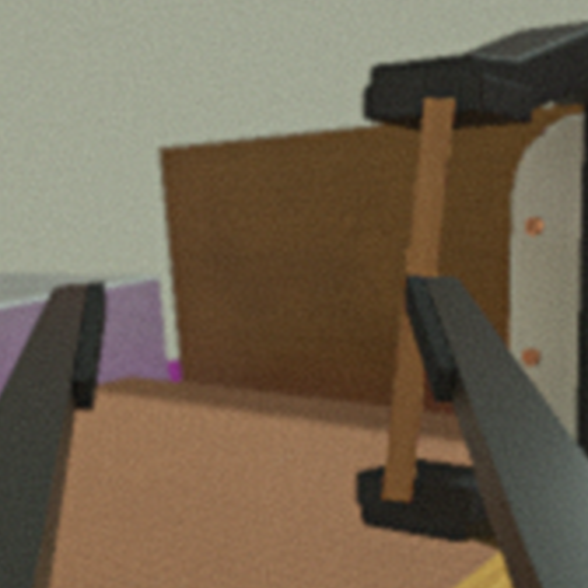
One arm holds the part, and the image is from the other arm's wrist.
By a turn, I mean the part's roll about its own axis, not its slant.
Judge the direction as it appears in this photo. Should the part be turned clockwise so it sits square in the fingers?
No
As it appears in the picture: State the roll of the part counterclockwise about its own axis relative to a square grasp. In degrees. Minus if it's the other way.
-5
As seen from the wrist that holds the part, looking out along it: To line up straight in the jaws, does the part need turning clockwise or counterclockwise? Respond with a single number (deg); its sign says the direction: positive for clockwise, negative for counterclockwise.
5
